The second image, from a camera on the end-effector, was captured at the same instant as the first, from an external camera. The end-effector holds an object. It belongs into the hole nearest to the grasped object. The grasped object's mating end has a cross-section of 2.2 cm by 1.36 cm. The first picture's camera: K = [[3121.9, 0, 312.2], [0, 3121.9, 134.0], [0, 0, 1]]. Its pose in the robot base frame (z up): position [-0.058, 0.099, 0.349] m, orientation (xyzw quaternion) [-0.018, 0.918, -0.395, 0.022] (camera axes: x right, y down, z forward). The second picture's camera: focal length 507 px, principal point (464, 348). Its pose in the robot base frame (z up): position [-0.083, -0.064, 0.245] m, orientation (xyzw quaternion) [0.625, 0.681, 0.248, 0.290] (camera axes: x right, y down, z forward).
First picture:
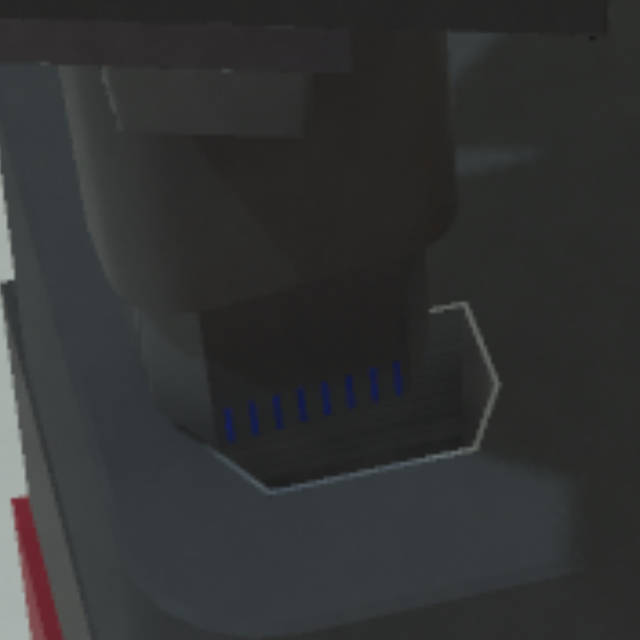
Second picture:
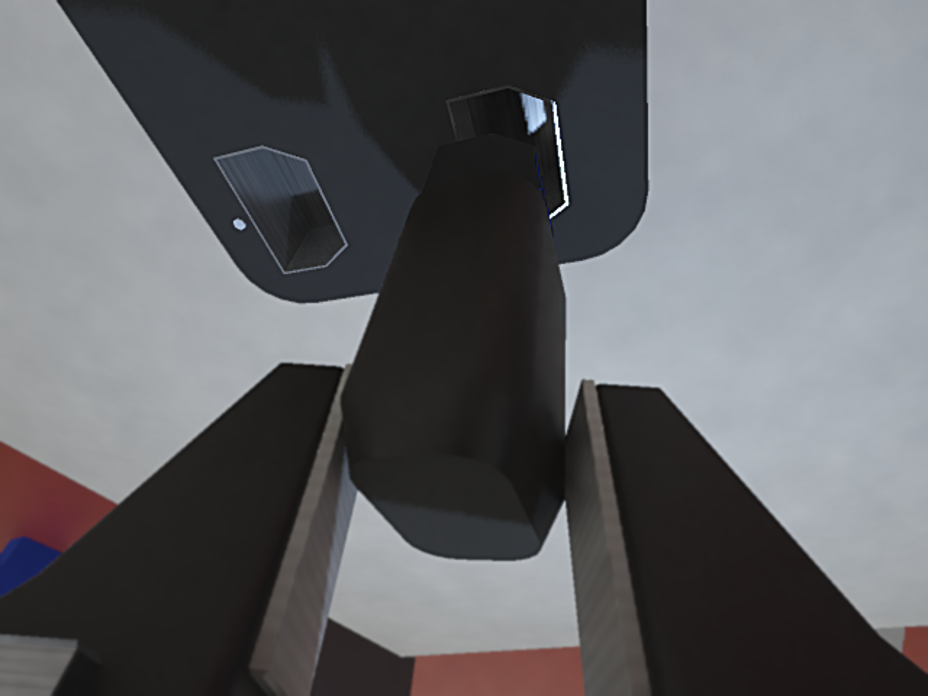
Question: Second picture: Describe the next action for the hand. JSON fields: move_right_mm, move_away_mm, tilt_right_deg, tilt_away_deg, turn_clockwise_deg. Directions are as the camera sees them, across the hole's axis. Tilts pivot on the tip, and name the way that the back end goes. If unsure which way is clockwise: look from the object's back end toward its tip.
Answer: {"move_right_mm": 1.4, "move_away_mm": -4.3, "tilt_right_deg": 3, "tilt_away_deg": -3, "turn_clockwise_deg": 3}

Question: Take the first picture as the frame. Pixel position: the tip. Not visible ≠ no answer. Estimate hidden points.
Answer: (290, 363)

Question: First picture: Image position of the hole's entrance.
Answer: (347, 400)

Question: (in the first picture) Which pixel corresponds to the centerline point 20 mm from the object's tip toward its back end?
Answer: (266, 167)

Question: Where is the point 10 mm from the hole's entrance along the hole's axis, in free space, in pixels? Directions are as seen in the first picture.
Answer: (345, 311)

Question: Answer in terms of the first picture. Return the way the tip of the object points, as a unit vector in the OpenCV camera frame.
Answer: [0.08, 0.76, 0.65]

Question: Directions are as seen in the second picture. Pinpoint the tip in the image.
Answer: (502, 200)

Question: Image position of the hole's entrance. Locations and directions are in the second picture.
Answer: (513, 166)

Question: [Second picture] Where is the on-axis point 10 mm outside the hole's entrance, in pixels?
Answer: (511, 198)

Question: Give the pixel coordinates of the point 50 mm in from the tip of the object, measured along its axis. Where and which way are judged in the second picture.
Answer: (454, 495)

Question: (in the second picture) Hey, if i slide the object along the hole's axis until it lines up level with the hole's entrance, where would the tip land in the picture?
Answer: (502, 192)

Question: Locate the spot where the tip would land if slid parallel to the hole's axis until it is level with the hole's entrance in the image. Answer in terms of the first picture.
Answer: (291, 388)

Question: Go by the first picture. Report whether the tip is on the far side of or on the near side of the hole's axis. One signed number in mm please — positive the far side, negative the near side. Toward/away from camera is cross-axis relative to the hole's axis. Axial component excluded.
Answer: +1.5

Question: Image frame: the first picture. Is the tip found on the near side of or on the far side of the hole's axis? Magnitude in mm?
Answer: far side, 1.5 mm
